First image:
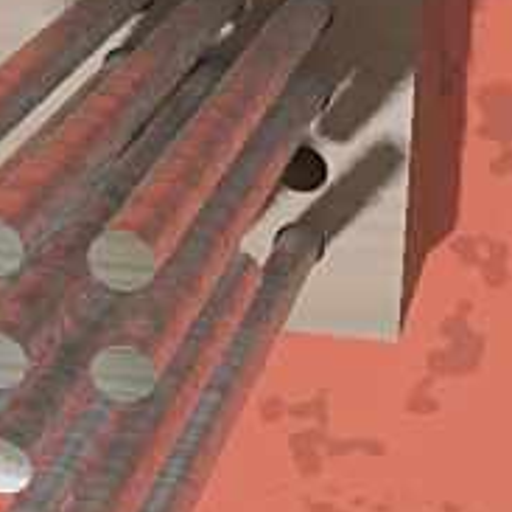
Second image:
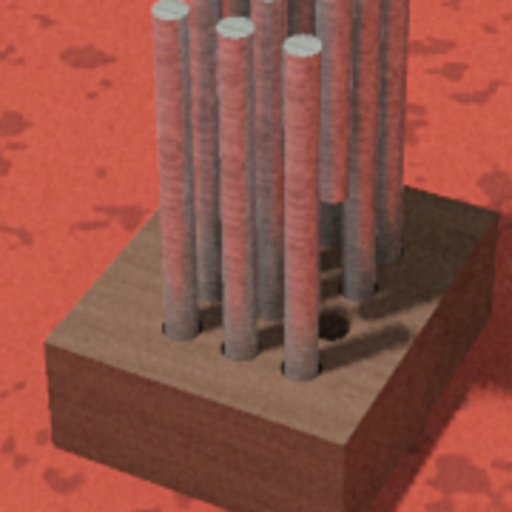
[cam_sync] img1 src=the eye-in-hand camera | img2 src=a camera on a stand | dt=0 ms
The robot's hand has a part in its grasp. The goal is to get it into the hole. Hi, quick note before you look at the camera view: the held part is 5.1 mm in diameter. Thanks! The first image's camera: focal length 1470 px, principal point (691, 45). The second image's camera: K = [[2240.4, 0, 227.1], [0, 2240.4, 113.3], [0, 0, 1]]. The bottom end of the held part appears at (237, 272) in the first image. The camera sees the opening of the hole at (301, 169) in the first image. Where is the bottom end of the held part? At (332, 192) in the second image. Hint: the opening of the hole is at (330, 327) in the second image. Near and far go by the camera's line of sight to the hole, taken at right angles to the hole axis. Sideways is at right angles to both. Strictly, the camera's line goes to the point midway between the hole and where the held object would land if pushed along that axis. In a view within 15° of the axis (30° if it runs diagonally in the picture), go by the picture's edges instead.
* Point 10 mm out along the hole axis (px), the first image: (279, 208)
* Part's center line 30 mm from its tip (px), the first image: (131, 455)
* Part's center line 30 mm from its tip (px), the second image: (334, 19)
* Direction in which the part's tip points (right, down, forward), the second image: [0.02, 0.81, 0.59]
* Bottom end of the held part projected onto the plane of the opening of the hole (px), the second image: (330, 324)
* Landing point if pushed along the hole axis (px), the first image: (299, 164)
